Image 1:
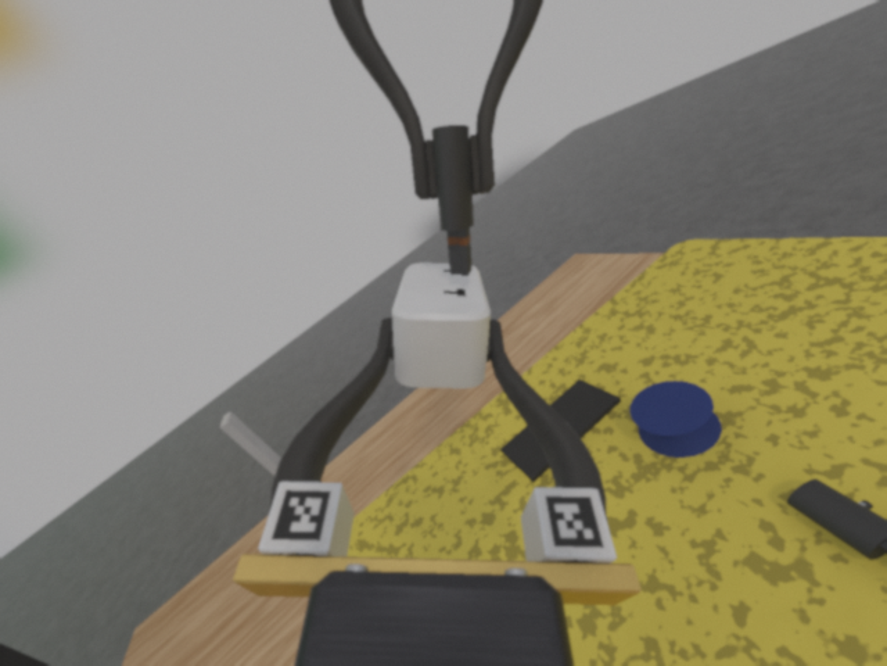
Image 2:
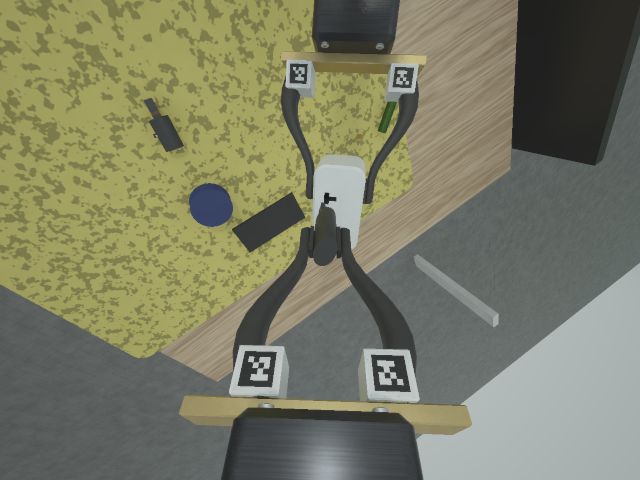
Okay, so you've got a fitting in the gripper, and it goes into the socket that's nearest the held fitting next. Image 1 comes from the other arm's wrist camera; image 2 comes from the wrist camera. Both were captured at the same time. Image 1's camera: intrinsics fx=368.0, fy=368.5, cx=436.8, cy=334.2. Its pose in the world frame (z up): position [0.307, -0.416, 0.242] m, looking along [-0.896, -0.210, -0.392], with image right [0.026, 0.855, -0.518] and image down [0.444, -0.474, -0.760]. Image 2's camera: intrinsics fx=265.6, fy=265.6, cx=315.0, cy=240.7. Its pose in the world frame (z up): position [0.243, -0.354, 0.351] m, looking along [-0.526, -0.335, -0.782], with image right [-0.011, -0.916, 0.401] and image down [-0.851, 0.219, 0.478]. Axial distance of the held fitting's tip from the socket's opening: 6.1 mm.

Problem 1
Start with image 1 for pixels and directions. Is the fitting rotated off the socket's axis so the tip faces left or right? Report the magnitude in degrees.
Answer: Right, 6.3 deg

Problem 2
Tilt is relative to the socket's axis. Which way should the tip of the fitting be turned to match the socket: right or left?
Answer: Left

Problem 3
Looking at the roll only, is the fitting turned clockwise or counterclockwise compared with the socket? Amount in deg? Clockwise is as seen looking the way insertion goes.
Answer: Clockwise, 13.1 deg

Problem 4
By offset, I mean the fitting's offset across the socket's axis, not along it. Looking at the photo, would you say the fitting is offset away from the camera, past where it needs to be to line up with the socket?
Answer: Yes

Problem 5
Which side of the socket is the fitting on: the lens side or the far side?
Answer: the far side

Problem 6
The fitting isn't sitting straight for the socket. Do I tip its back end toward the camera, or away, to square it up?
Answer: Toward

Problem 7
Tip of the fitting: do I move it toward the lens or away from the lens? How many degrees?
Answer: Away from the lens, 2.3°
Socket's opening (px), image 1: x=454, y=292
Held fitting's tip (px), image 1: x=460, y=274
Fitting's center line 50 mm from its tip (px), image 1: x=450, y=131
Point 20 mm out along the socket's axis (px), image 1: x=456, y=241
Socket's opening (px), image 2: x=330, y=198
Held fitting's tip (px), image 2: x=325, y=207
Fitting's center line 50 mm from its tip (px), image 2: x=325, y=251
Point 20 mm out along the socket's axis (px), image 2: x=327, y=210
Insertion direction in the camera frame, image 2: [0.14, -0.52, 0.84]
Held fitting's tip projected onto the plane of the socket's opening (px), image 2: x=326, y=204
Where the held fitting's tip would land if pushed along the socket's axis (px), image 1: x=460, y=288
